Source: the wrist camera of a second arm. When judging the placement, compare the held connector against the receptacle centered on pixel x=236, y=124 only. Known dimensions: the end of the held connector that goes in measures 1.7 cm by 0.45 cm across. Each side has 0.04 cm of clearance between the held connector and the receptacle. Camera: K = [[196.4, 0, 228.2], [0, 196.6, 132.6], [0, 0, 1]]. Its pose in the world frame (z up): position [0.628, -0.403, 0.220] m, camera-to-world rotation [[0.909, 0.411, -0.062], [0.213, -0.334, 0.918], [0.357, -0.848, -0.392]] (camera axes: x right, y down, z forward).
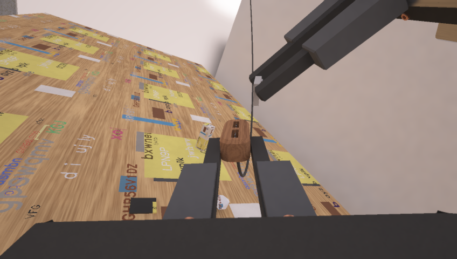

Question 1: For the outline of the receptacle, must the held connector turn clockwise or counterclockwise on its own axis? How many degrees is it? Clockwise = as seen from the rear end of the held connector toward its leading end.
Counterclockwise, 7°

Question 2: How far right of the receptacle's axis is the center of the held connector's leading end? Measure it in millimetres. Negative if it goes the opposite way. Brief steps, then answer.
Leading end at [256, 101], receptacle at [236, 124]
Gap along the axis ≈ 18.9 mm
Pushed straight in, it lands at [256, 123]
Its miss has a component of 20.4 px right
Scale that way ≈ 1.17 px/mm
Offset = 20.4 / 1.17 = 17.4 mm
=> +17.4

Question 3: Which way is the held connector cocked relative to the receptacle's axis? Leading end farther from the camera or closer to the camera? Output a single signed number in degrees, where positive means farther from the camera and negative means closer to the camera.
+14

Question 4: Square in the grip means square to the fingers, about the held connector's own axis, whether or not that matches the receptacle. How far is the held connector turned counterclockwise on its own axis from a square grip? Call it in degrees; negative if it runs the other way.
-15

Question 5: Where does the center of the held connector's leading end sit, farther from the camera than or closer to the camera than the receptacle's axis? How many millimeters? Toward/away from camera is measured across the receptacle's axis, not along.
Can't tell exactly from this view: somewhere between 2.0 mm closer and 10.0 mm farther. I'd look again from closer, or from another side.

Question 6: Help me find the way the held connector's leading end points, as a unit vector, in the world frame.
[0.32, 0.24, -0.91]

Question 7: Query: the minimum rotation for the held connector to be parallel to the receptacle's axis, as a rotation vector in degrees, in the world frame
[-13, -4, -6]

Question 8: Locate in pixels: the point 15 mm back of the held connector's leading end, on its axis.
[257, 83]

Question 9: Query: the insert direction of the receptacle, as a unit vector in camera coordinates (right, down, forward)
[0.04, 0.94, 0.33]

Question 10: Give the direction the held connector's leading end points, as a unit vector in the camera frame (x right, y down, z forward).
[0.02, 0.83, 0.56]

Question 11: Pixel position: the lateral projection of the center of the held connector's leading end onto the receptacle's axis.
[235, 102]
